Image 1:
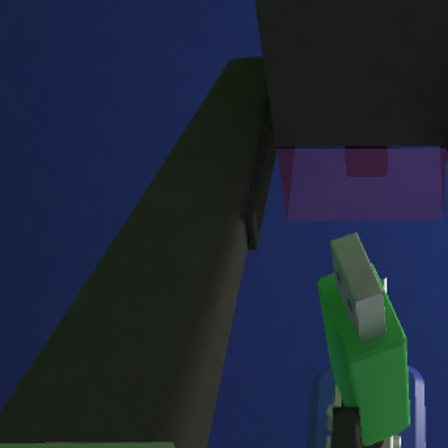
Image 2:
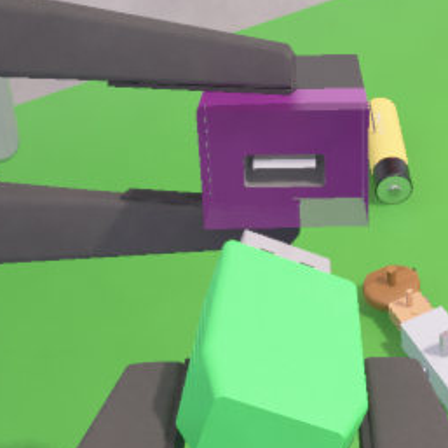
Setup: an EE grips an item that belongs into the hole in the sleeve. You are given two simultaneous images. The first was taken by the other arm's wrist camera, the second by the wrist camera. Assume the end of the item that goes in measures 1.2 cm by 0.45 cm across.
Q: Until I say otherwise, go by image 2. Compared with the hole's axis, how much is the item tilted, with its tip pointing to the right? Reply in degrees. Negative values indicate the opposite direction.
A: 1
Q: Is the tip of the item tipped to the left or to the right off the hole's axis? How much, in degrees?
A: 1° right
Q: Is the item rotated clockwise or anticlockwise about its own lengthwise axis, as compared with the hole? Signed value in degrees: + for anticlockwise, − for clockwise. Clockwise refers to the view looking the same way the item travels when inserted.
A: -21
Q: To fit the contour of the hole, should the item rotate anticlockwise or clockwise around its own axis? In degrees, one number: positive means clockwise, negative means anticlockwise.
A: -21
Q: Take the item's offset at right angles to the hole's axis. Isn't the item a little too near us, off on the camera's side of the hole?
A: No
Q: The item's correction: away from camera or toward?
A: Toward the camera.
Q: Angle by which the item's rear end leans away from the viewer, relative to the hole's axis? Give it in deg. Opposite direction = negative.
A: -1
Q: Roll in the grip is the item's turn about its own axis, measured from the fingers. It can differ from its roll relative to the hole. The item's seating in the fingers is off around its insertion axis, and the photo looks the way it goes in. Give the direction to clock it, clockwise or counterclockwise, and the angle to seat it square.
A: counterclockwise, 21°
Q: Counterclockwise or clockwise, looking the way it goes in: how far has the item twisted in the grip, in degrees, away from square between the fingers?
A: clockwise, 21 degrees
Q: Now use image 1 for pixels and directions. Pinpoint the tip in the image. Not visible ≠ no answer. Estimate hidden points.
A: (355, 265)
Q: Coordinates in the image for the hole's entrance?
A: (367, 139)
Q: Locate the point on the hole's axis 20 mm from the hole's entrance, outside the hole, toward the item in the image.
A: (371, 231)
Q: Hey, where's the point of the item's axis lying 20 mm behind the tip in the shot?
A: (363, 334)
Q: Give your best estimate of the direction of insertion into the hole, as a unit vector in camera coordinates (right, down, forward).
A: [0.01, -0.71, -0.70]
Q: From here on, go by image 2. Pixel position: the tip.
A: (282, 258)
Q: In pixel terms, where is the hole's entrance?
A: (284, 170)
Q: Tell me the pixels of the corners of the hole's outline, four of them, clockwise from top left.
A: (243, 155), (325, 153), (325, 186), (244, 187)
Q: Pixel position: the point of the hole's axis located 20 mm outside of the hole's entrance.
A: (282, 216)
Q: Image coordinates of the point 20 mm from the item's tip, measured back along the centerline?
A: (277, 323)
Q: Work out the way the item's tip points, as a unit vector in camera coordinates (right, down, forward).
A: [-0.02, -0.46, 0.89]
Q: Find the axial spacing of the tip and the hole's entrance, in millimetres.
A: 28.5
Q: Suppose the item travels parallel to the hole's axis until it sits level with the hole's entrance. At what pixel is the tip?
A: (285, 187)
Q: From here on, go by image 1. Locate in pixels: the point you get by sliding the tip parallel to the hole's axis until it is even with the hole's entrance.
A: (347, 139)
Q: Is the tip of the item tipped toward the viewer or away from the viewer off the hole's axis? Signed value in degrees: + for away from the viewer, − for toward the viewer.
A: 1
